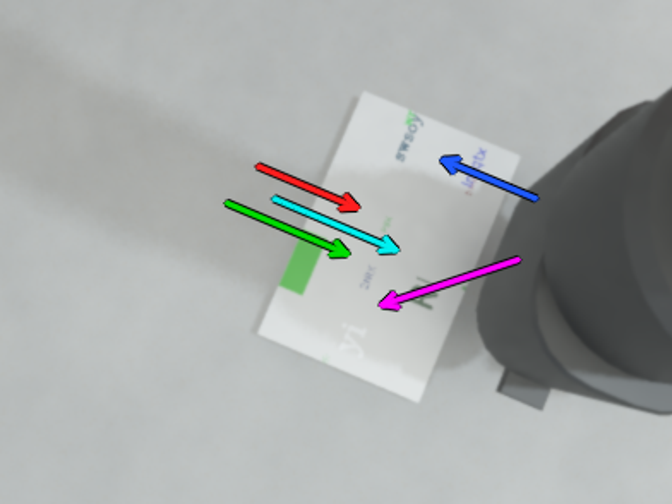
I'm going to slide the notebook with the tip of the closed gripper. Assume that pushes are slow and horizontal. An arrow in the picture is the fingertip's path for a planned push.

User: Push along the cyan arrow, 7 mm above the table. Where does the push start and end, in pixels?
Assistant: From (274, 198) to (395, 249)

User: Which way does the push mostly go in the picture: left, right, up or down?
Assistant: right

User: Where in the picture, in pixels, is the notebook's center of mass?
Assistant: (389, 245)

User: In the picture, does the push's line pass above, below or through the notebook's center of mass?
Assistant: Through it

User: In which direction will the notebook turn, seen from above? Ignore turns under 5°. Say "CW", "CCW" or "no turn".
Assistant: no turn
